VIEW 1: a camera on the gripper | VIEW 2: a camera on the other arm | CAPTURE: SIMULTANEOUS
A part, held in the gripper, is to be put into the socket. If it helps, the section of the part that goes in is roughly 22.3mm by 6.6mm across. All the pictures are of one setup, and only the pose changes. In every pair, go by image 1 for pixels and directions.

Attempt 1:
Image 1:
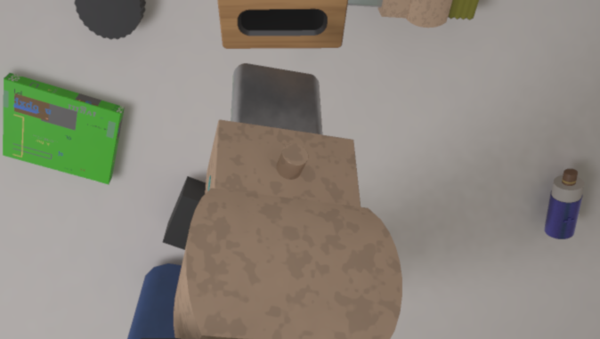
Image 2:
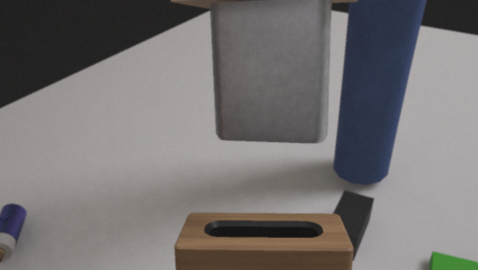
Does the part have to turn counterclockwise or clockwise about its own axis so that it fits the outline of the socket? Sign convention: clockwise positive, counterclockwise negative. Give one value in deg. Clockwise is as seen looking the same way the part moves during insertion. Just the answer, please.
-14
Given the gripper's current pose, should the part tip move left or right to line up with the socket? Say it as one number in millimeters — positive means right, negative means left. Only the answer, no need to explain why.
+1
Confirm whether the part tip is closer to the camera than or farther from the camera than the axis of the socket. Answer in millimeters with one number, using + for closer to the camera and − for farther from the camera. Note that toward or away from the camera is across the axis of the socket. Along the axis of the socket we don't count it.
-2
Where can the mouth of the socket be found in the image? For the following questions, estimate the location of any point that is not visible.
x=282, y=22

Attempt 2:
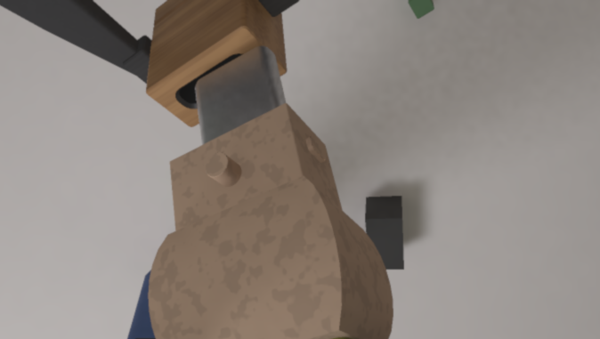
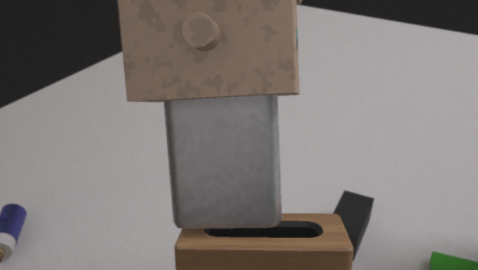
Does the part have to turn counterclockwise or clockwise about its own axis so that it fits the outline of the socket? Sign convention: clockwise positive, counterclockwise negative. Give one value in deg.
-6
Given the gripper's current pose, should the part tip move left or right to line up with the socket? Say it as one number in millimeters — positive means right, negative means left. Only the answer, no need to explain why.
-5
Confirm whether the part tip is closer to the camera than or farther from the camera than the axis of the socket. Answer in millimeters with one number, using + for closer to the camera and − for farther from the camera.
+6
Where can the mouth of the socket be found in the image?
x=215, y=82

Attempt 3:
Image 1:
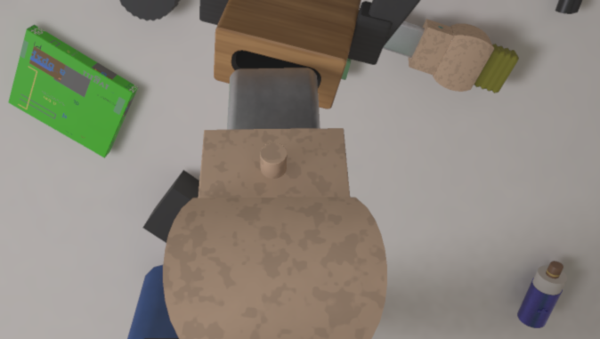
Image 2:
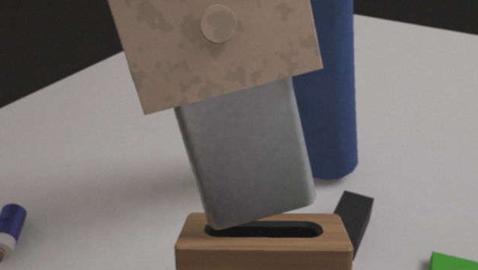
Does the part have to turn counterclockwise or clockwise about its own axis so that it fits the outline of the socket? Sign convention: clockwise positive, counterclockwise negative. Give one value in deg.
+8
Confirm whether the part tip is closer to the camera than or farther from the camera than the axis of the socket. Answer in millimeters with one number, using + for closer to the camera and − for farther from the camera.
+2
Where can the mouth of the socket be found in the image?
x=275, y=71

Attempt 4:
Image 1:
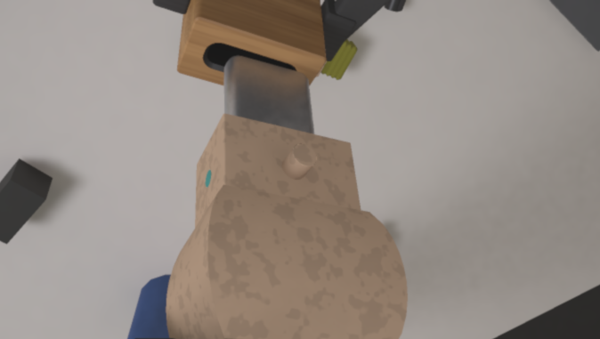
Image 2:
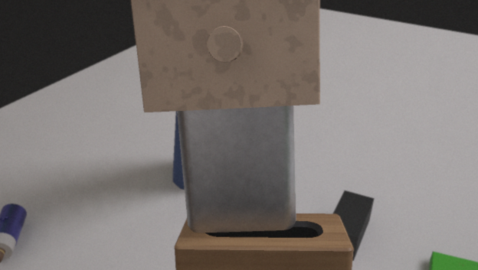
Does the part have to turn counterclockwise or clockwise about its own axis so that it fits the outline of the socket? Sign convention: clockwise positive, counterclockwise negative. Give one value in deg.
0
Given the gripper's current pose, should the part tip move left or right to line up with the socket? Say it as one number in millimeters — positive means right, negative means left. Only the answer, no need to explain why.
-4
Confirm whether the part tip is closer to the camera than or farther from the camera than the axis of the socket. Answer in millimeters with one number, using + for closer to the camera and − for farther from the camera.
-2
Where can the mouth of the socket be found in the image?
x=250, y=66

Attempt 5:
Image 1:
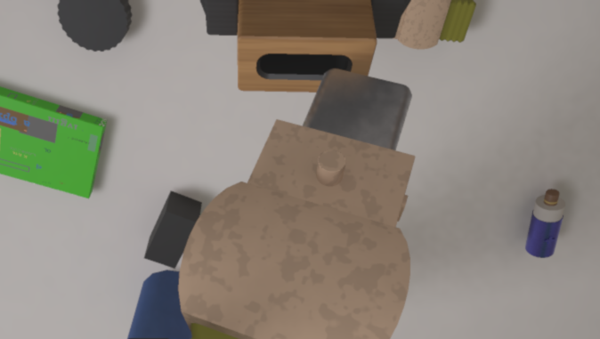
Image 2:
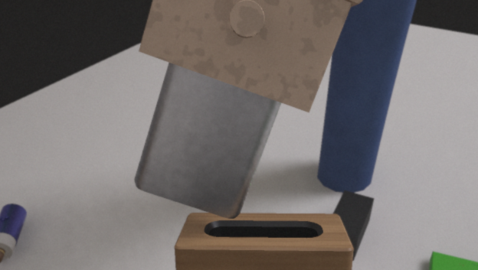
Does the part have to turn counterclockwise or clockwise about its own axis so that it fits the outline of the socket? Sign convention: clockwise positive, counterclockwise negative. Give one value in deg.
+3
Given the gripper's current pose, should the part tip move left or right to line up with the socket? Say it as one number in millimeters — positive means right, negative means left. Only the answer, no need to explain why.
-15
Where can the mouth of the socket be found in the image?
x=303, y=67

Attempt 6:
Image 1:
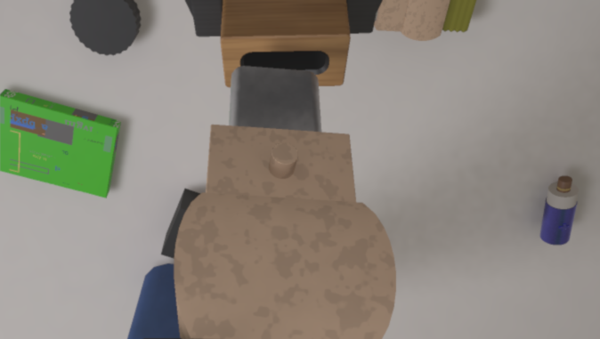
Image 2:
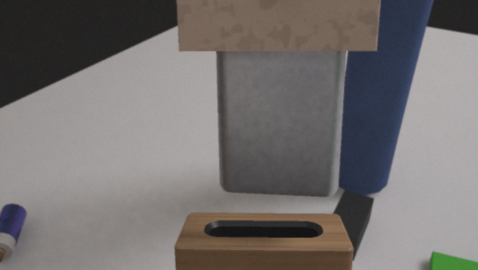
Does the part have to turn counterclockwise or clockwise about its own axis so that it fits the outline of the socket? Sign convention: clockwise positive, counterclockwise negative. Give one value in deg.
-7
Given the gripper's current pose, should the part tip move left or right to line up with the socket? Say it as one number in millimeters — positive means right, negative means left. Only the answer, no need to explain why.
+3
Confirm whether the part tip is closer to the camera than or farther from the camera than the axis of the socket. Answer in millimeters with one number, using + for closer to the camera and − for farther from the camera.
+5
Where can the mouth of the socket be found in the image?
x=284, y=63
